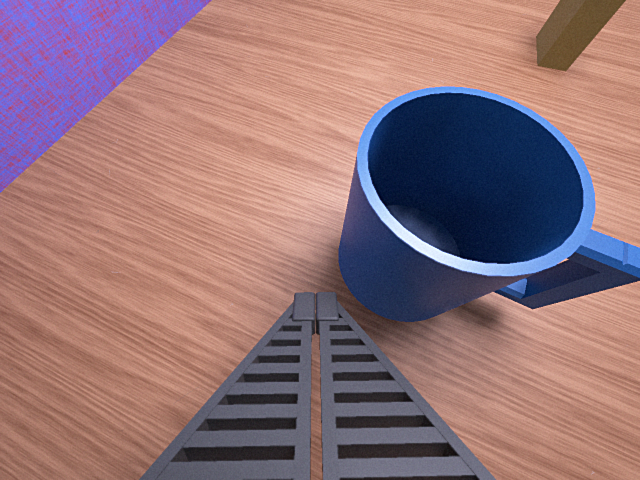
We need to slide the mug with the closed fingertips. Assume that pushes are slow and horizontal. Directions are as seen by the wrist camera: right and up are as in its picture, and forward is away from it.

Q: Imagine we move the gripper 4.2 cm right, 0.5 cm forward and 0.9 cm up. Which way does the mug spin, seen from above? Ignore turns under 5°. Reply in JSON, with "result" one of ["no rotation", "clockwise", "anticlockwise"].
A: {"result": "anticlockwise"}

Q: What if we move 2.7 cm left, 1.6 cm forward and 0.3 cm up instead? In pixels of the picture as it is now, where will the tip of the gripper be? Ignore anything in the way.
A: [254, 284]
